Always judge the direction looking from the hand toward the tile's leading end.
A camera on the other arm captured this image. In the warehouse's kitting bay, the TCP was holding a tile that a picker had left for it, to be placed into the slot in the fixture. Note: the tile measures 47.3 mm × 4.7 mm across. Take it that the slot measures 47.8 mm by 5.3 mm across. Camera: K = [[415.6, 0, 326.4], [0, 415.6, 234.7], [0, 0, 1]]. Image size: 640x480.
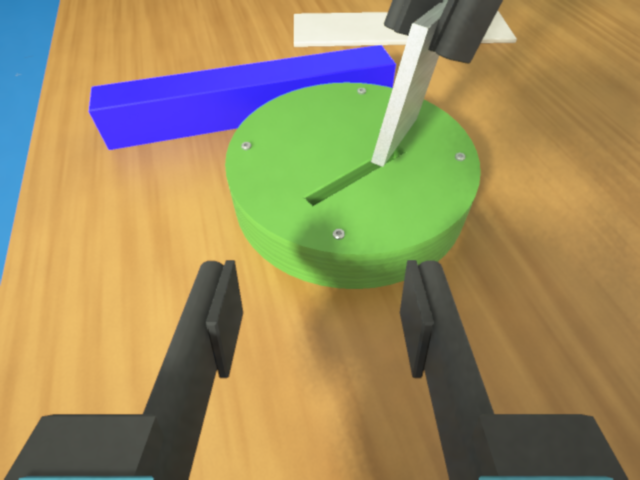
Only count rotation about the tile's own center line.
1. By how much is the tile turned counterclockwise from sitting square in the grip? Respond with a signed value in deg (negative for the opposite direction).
25.7

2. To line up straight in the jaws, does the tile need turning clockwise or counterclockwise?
Clockwise

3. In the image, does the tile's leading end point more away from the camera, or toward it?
Away
